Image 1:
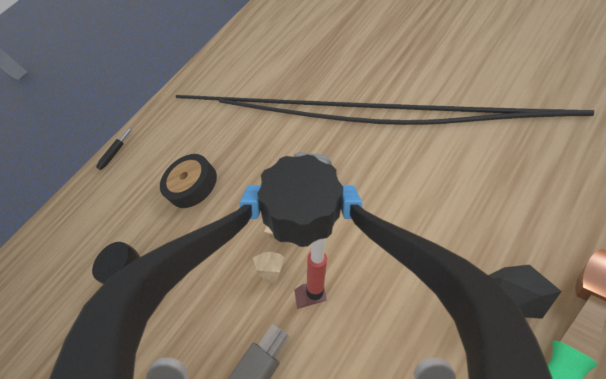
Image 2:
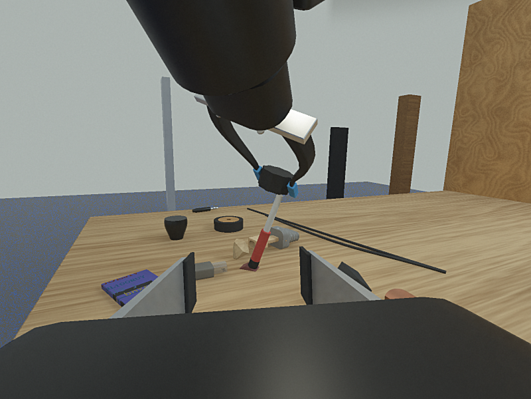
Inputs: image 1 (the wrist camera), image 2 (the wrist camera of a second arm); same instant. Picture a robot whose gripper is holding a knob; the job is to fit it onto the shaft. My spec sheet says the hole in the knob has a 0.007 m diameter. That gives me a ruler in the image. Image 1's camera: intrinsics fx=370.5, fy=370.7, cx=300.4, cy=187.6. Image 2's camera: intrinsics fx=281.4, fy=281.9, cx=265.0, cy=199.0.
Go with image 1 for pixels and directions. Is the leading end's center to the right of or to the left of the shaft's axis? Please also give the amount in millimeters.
left, 8.6 mm
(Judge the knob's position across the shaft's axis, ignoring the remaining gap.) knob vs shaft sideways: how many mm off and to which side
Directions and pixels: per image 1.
8.6 mm, left
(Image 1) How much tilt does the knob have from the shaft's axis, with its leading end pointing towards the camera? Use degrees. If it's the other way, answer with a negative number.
-4
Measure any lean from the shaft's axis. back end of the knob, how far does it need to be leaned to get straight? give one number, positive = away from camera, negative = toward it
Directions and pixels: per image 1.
+4°
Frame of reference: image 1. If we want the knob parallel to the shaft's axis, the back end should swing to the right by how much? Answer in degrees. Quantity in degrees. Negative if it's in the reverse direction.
1
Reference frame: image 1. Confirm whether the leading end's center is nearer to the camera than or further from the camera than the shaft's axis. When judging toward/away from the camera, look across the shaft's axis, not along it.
nearer
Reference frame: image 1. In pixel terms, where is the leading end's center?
(300, 211)
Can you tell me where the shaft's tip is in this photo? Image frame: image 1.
(320, 212)
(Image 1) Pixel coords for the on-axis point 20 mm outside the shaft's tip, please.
(322, 184)
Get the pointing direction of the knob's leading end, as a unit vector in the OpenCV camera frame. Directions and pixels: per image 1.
[0.01, 0.57, 0.82]
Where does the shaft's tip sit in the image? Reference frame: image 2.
(279, 195)
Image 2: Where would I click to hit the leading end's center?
(273, 188)
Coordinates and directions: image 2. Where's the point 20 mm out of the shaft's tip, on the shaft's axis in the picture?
(286, 176)
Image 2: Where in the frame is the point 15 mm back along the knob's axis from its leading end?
(277, 174)
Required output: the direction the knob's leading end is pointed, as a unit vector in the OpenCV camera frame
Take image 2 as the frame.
[-0.29, 0.90, 0.33]
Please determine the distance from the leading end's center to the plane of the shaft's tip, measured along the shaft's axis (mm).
4.0 mm
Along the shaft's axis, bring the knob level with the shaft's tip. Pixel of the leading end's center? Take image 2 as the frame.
(271, 191)
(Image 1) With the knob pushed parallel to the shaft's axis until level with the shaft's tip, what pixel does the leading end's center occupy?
(300, 217)
